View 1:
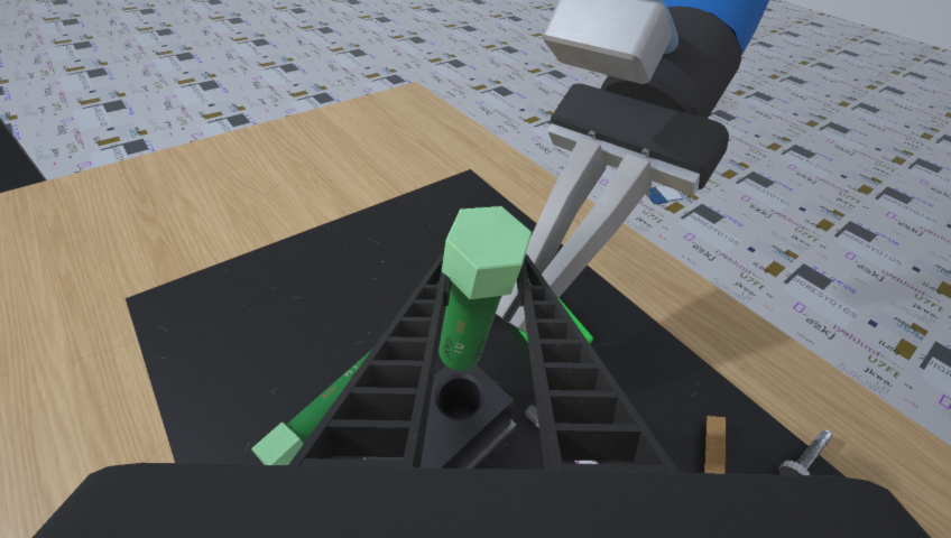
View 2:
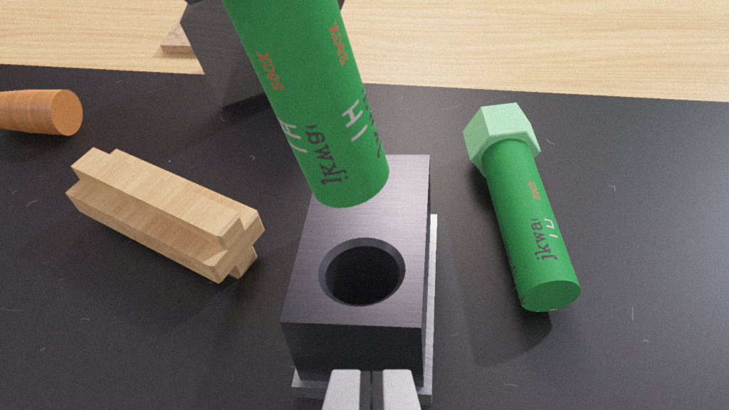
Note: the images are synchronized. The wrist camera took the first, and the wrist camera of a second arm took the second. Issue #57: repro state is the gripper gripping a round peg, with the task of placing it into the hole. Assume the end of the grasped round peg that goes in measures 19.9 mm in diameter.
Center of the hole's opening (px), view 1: (459, 395)
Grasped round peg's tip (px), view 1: (460, 351)
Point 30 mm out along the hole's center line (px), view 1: (457, 369)
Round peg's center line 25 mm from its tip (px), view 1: (466, 325)
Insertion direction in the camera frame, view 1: [0.01, 0.65, 0.76]
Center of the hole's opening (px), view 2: (361, 270)
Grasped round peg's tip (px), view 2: (350, 177)
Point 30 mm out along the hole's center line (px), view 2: (350, 199)
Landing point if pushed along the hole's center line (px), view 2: (365, 279)
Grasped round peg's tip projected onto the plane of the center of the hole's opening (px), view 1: (462, 389)
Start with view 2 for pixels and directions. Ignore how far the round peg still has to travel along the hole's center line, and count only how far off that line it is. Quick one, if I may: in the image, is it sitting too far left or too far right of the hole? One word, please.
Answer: right
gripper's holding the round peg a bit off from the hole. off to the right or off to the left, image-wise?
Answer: to the right
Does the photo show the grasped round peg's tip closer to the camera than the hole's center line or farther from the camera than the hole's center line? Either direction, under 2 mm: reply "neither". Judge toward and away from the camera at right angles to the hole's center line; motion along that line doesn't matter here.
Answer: Closer
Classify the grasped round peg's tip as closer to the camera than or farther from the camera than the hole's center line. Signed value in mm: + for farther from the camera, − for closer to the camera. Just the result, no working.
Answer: -3.9
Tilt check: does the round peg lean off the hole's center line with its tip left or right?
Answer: Right
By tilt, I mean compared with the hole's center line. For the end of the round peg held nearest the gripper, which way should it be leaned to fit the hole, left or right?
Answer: right
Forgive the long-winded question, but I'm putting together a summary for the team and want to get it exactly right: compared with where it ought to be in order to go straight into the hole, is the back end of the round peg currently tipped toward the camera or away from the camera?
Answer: Toward
